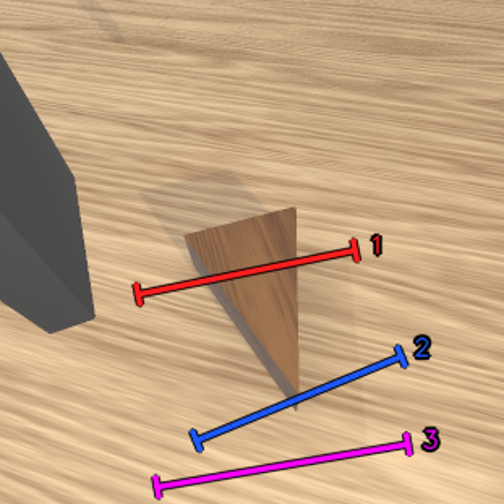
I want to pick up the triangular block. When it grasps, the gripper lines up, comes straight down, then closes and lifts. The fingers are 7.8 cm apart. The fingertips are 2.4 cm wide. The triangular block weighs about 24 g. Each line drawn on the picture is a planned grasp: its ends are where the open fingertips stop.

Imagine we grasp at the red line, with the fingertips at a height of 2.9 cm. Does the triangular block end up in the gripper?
No.
